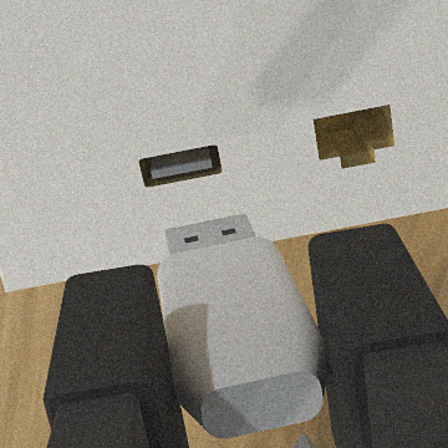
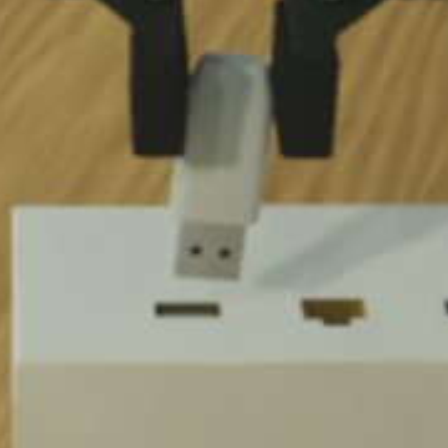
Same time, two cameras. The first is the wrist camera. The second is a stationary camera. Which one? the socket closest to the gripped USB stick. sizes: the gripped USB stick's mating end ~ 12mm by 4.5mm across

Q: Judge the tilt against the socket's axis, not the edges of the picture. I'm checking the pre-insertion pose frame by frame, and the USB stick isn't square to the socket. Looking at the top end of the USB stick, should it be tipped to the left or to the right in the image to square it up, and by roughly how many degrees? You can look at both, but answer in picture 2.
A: To the left, about 4°

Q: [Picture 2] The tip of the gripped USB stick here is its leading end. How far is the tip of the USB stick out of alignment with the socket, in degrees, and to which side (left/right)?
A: 4 degrees, left

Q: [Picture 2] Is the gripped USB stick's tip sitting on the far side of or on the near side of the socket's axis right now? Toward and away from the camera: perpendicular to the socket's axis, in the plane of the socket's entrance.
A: near side

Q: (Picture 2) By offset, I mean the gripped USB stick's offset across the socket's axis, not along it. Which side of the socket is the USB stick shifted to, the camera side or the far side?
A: The camera side, 6.0 mm.

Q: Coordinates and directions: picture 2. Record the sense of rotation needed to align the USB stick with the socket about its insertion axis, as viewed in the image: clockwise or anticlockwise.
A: anticlockwise

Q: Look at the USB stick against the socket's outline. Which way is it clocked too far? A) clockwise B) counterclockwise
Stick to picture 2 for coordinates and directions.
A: A

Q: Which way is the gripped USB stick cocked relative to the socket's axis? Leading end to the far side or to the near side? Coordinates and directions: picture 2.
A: near side

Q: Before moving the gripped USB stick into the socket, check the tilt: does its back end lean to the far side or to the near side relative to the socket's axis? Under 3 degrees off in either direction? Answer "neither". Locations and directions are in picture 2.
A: far side

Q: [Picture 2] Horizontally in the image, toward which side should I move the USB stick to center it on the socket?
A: The left.

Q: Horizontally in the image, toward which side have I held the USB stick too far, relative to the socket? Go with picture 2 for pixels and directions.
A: The right.
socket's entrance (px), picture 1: [180, 166]
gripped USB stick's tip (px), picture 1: [207, 234]
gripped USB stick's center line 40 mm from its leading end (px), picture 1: [257, 391]
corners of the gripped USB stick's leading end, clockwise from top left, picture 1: [164, 228], [245, 212], [250, 240], [169, 257]
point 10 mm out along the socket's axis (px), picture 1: [182, 194]
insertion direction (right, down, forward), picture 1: [-0.05, -0.34, 0.94]
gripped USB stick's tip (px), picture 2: [205, 274]
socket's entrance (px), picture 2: [187, 309]
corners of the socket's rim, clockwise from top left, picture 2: [153, 302], [219, 302], [222, 316], [155, 317]
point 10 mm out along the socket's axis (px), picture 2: [189, 264]
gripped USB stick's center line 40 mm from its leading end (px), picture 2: [232, 71]
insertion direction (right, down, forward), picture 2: [0.00, 0.85, 0.53]
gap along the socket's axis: 11.8 mm
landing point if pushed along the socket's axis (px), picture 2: [203, 328]
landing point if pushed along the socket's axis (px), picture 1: [203, 199]
